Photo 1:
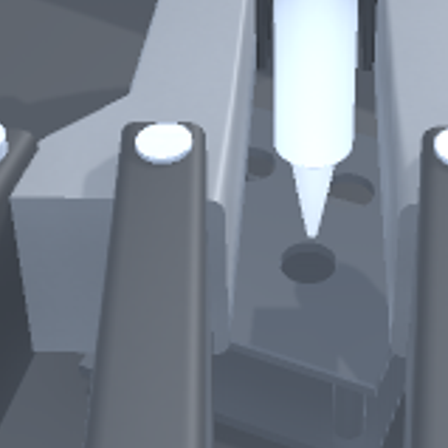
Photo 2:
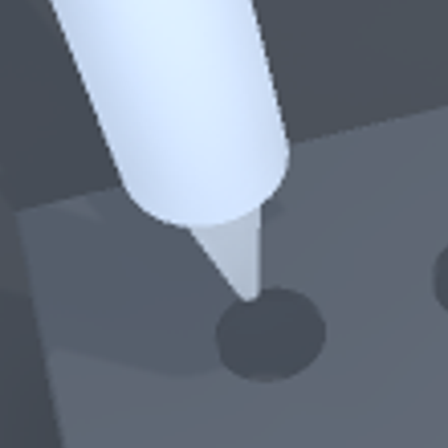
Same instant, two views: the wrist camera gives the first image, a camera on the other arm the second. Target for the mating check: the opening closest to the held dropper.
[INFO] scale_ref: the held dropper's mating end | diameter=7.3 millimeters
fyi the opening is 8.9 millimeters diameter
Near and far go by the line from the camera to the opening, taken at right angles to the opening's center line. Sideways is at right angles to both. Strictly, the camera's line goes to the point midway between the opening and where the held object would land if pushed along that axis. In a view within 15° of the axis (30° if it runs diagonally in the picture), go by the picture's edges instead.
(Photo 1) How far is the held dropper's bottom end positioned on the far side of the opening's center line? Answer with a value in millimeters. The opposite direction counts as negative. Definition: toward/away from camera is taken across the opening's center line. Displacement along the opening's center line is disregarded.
-0.5
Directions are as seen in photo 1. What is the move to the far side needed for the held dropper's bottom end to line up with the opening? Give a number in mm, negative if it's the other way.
0.5
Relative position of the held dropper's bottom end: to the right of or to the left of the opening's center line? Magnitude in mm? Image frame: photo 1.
right, 0.5 mm
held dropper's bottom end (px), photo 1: [311, 233]
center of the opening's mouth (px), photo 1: [308, 262]
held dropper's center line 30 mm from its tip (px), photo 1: [314, 71]
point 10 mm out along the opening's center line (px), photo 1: [308, 213]
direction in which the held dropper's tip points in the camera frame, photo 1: [-0.02, 0.87, 0.50]
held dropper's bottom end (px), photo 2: [248, 292]
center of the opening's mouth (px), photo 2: [270, 334]
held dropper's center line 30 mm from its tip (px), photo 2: [168, 44]
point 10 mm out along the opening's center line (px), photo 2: [249, 268]
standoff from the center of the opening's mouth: 6.4 mm
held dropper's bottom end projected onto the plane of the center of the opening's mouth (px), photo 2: [261, 333]
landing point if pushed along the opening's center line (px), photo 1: [311, 264]
